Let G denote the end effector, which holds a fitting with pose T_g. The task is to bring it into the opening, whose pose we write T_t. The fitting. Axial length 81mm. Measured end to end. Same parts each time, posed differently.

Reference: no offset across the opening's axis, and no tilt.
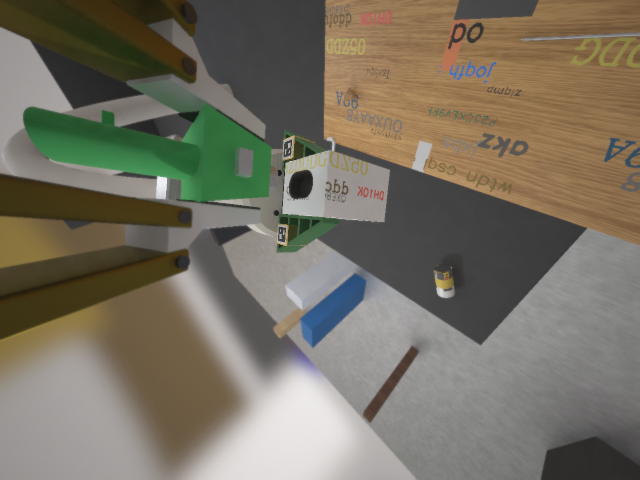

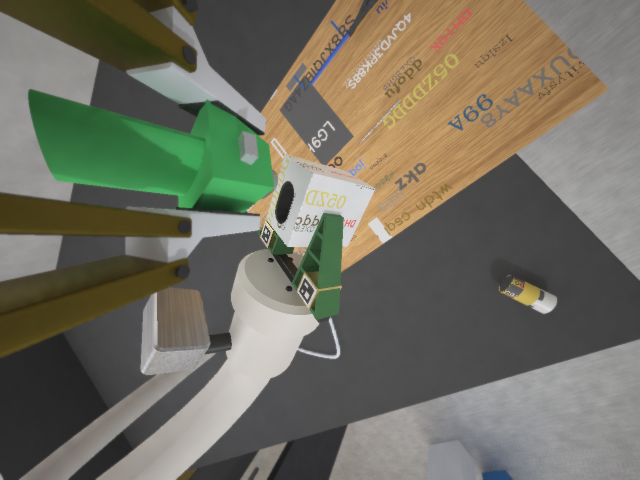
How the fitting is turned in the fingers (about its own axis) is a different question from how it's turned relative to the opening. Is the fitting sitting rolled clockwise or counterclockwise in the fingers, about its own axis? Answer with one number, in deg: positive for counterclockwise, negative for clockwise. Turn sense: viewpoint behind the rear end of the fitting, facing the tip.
21.4
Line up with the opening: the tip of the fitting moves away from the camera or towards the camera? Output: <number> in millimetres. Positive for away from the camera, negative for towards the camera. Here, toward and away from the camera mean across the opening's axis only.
3.5
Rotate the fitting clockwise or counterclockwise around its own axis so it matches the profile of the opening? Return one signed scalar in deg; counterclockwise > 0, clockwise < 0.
42.9
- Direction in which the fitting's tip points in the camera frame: [0.75, 0.01, 0.67]

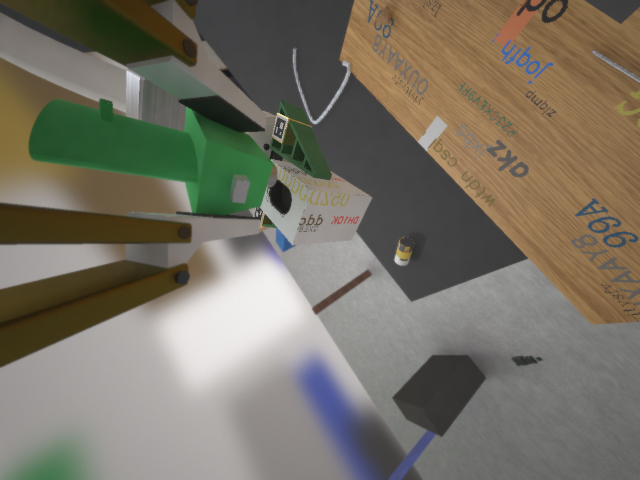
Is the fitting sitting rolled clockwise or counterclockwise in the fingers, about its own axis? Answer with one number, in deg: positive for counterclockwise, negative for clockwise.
-31.1
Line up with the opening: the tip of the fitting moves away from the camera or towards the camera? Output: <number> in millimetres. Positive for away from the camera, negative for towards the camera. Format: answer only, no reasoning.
4.2
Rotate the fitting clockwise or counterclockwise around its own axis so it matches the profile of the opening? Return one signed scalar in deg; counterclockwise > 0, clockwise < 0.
4.2
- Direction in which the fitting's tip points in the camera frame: [0.79, 0.01, 0.61]

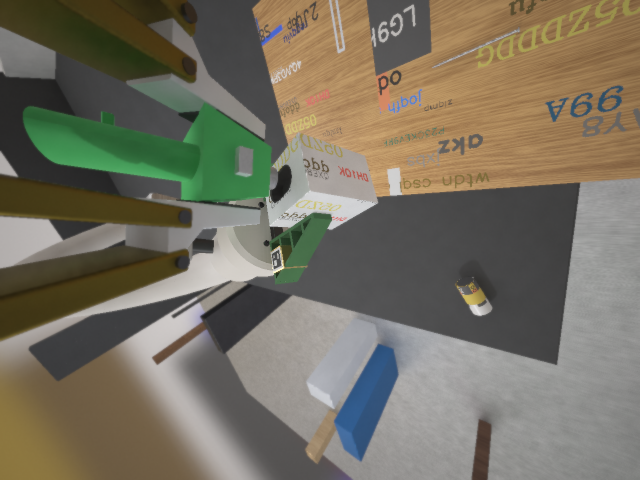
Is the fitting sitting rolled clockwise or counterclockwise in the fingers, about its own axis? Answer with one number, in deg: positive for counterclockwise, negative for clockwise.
1.9
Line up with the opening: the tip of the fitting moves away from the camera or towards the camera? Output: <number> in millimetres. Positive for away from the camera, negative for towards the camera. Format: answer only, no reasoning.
2.0
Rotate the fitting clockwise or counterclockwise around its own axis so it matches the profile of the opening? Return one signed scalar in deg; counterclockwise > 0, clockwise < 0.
24.0
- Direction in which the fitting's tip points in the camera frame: [0.79, 0.01, 0.61]

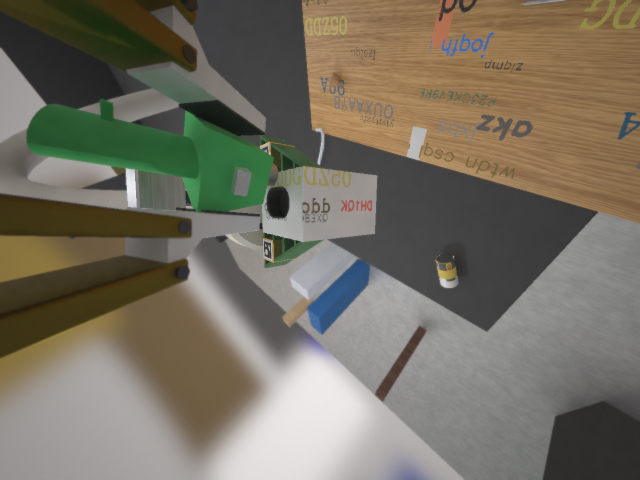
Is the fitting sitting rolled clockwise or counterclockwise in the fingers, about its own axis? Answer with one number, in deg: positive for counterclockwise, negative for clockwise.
-23.2
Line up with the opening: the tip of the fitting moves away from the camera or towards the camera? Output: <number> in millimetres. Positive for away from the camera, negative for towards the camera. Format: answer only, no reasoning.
-7.6
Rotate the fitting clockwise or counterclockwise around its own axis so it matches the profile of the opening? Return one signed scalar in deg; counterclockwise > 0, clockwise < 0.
23.2
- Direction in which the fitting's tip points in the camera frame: [0.79, 0.01, 0.61]

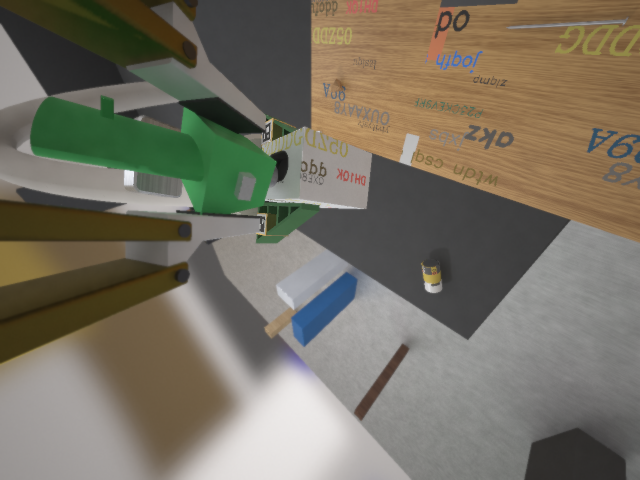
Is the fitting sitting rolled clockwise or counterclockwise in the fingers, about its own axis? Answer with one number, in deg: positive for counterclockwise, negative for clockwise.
-27.0
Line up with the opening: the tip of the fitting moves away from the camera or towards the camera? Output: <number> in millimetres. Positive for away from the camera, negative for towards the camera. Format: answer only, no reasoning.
1.5
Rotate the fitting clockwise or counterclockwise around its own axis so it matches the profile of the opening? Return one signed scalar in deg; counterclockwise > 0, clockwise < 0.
27.0
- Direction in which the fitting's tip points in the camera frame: [0.74, 0.00, 0.67]

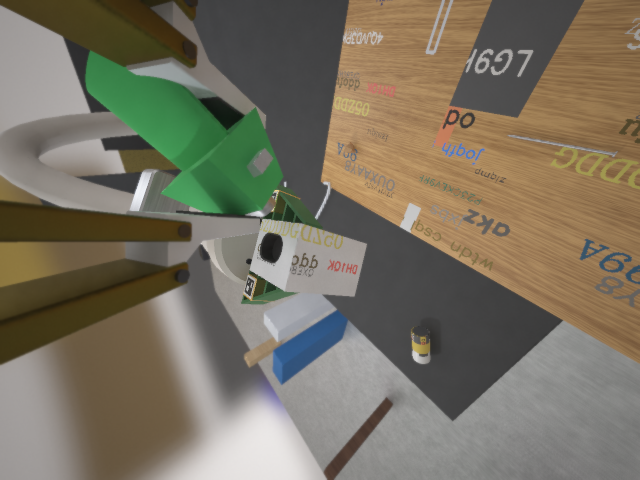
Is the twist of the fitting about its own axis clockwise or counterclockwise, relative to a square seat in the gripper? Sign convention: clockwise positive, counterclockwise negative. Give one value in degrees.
-14.1
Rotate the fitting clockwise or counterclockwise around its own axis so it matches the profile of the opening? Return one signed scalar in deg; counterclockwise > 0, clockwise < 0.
-14.9
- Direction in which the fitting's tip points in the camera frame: [0.57, 0.59, 0.58]

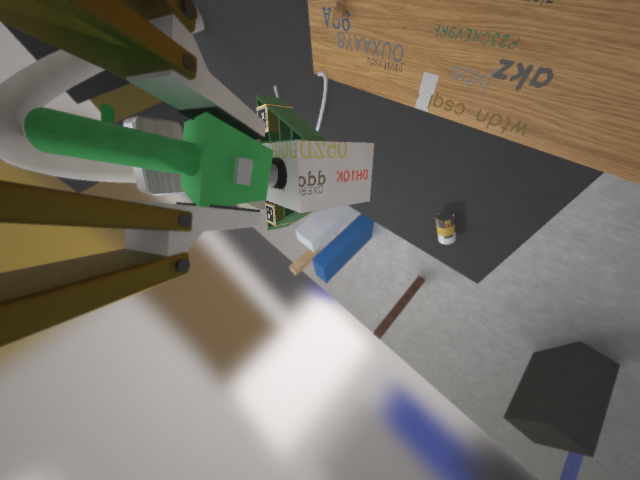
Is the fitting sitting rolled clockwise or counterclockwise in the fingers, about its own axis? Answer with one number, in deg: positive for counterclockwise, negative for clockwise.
-11.6
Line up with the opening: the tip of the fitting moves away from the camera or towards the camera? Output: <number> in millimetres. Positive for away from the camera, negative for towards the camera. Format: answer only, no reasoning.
1.8
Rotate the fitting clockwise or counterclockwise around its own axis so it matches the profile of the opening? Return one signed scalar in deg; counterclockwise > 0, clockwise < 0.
2.1
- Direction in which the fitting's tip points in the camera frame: [0.79, 0.01, 0.61]
